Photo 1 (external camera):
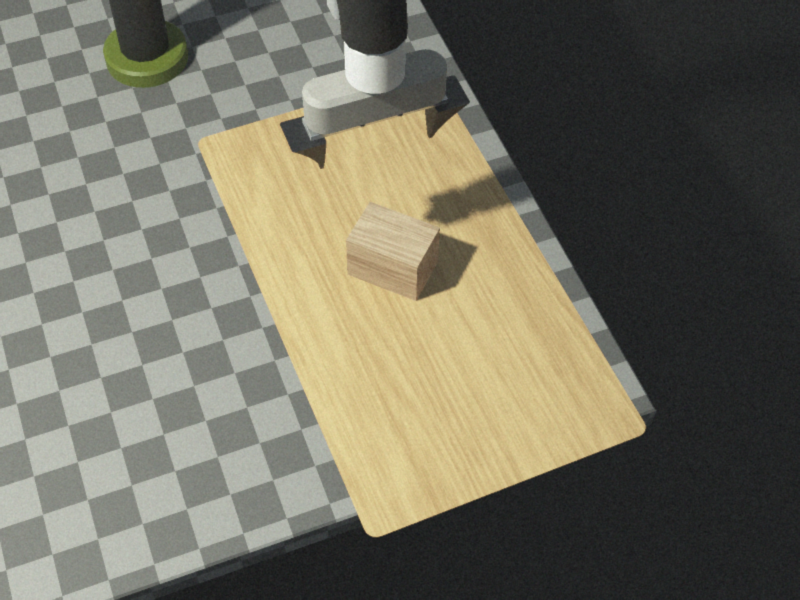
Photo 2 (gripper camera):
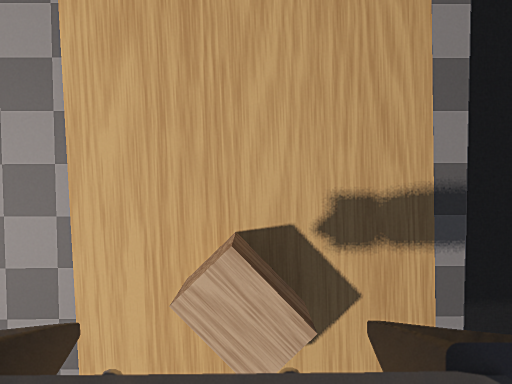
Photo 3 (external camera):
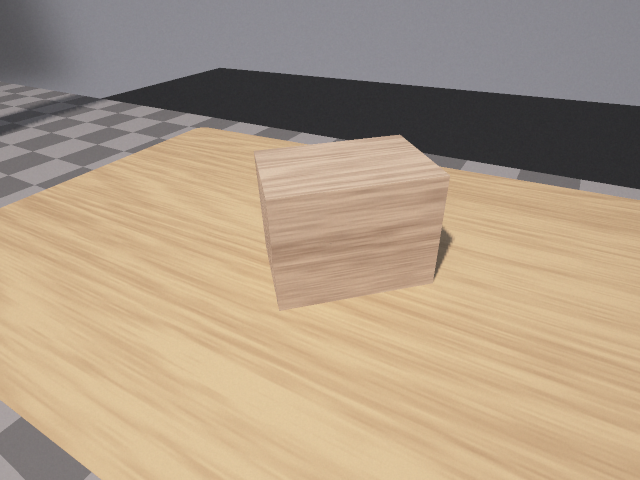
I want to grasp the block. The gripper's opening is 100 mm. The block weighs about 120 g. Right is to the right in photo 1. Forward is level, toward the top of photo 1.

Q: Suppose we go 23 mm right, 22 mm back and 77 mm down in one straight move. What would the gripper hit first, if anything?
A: Nothing
